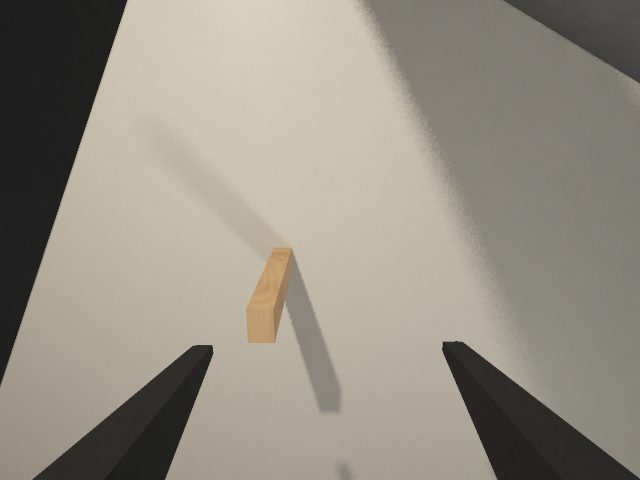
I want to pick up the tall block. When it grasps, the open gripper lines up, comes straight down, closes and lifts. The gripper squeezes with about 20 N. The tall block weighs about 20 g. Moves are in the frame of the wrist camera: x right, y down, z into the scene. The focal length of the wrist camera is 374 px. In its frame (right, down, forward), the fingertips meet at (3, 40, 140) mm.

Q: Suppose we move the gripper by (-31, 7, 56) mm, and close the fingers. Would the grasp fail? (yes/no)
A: yes
